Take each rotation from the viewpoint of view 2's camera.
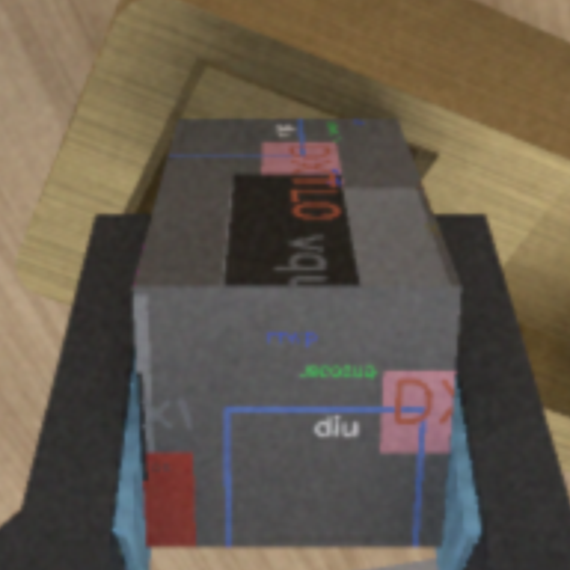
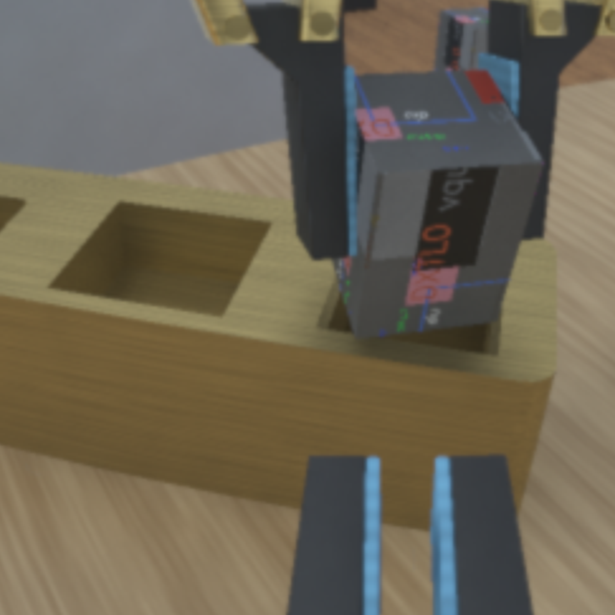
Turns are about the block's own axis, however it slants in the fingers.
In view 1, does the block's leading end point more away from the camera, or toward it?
Away
